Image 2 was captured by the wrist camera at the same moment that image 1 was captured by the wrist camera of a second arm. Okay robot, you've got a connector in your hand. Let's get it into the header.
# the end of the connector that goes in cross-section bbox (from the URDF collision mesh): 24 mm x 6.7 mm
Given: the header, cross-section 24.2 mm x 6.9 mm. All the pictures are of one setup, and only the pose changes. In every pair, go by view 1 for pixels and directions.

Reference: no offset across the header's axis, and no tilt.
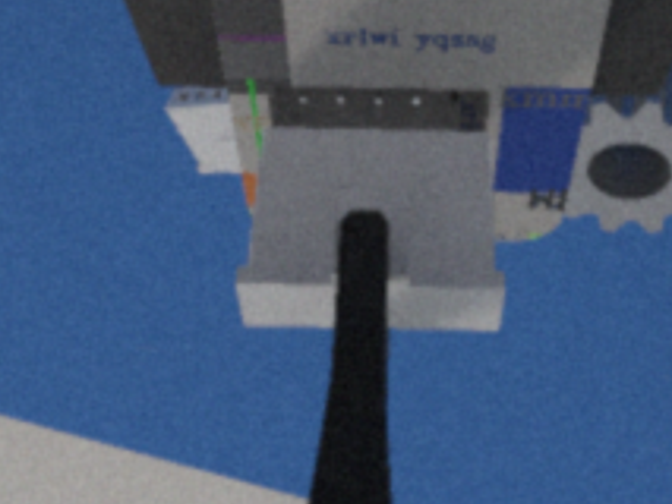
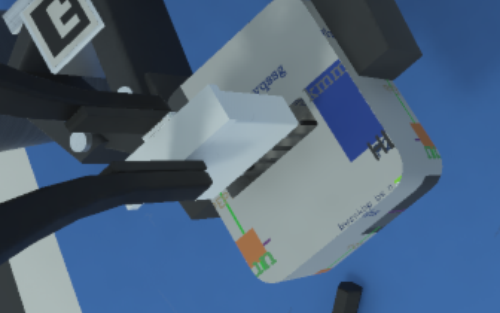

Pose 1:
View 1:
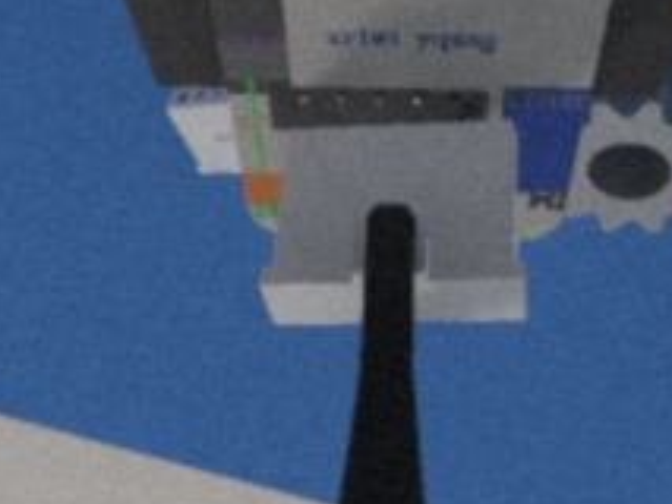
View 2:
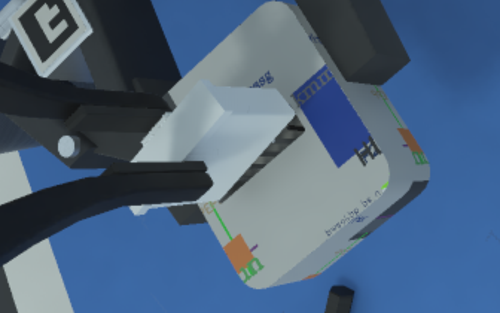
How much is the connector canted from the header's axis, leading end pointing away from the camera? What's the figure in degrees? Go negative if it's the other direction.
-1.1

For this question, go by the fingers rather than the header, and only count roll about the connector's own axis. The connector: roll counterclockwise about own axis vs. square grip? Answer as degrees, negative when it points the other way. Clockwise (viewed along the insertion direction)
6.5
